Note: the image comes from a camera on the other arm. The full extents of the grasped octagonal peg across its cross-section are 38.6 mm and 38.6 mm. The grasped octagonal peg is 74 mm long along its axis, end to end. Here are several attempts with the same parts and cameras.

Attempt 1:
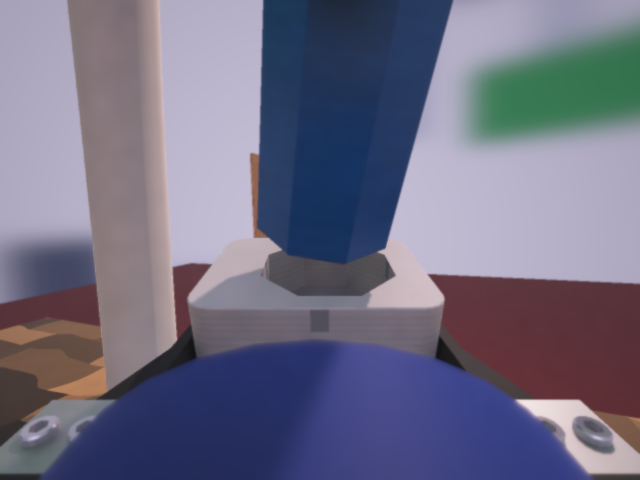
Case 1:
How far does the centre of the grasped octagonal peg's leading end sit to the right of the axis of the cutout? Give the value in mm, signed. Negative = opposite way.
-2

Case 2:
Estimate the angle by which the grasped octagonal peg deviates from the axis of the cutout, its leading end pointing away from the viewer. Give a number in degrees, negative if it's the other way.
10

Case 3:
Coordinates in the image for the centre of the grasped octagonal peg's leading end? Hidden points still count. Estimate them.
[322, 229]

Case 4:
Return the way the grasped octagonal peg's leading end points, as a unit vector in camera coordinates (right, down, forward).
[-0.12, 0.86, 0.50]

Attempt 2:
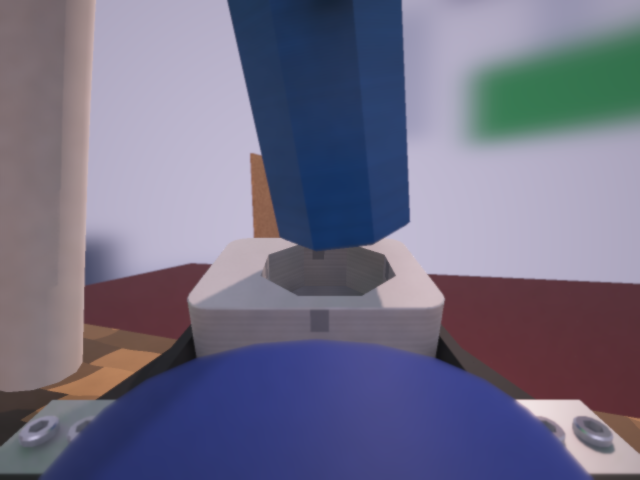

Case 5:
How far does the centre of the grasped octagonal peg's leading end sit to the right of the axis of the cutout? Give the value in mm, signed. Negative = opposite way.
5

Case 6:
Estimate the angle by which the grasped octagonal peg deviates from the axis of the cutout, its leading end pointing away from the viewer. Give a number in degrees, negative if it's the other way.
4

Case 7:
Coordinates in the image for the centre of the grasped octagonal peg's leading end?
[343, 223]

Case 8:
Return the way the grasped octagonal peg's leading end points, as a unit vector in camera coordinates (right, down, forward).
[0.16, 0.91, 0.40]
